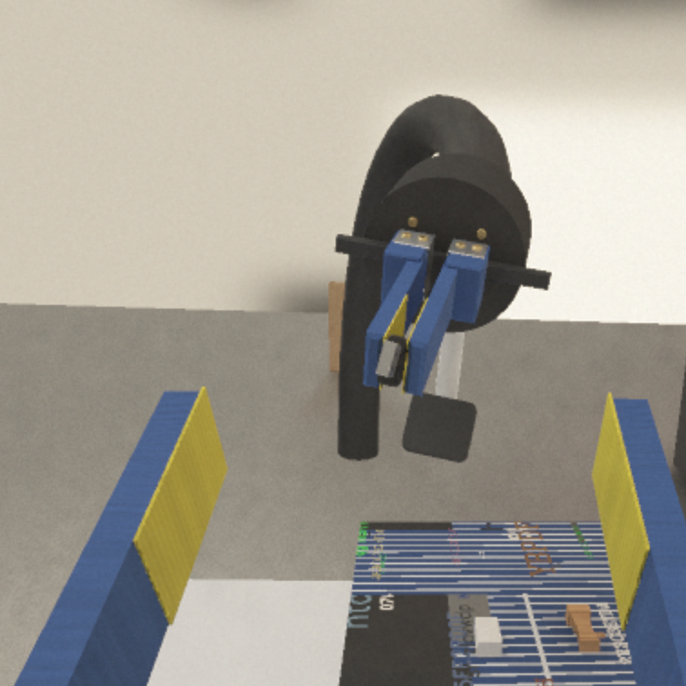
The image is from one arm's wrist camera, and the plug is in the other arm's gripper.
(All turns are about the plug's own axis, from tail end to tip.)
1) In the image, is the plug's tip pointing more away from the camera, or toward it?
Toward
